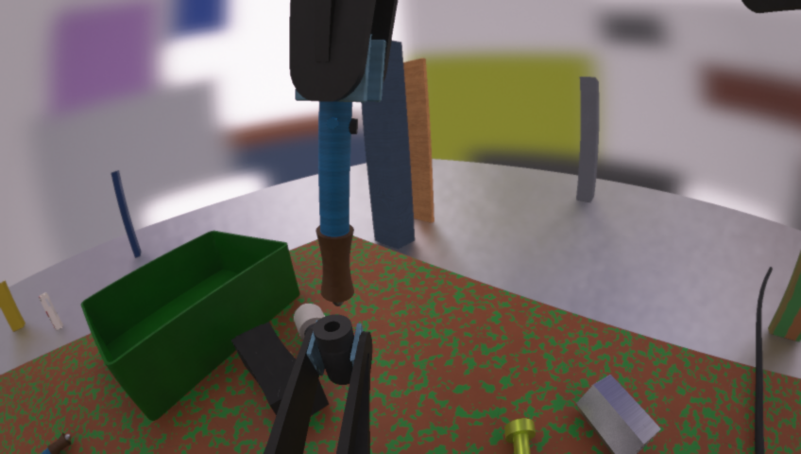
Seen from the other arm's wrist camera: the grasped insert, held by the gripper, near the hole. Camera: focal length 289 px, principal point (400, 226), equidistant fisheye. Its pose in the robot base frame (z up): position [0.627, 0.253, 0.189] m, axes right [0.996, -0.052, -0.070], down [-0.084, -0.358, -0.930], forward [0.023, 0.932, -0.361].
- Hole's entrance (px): (332, 326)
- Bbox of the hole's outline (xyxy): [323, 321, 340, 332]
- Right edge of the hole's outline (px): (340, 324)
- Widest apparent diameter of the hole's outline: 17 px
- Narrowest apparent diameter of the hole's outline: 10 px
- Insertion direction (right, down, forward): [0.07, 0.93, 0.36]
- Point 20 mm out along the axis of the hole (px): (319, 274)
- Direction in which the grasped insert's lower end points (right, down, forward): [-0.08, 0.89, 0.44]
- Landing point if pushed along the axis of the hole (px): (343, 328)

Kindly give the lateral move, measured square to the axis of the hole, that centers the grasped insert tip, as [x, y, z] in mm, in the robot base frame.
[-4.1, 1.4, 0.0]

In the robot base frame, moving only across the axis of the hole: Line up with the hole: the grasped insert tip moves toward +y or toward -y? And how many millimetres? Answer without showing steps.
+y, 1.4 mm

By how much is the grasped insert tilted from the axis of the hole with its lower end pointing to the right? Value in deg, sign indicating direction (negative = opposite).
-6

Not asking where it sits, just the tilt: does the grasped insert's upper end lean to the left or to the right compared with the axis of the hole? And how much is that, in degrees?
Right, 6°

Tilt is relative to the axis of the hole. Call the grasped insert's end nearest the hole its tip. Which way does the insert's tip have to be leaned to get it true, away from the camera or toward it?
Toward

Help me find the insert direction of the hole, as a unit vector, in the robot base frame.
[0.00, 0.00, -1.00]

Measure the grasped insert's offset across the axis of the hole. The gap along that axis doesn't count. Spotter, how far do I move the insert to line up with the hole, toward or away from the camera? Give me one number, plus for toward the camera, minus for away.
-2.4 mm

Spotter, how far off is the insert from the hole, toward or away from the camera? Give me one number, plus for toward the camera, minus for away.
+2.4 mm
